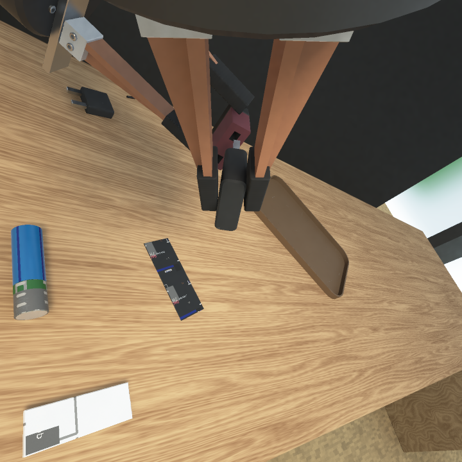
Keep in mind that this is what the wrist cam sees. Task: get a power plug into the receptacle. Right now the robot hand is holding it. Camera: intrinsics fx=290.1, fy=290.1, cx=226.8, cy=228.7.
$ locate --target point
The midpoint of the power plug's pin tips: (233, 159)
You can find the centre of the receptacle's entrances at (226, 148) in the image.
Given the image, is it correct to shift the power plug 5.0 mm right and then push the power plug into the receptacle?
Not yet. That move goes the wrong way. Tilt the power plug's tail end 4 degrees right and 9 degrees away from the camera, pivoting on its tip. Turn it 24 degrees clockwise, as seen from its tail end. Move the power plug 5.0 mm left. Then guide it straight in.
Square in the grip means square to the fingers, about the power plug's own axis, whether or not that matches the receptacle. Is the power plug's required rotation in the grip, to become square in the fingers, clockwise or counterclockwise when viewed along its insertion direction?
Counterclockwise
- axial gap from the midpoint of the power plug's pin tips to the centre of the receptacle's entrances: 11.8 mm
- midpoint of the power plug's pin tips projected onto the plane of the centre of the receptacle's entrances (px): (233, 147)
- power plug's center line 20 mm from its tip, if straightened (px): (234, 180)
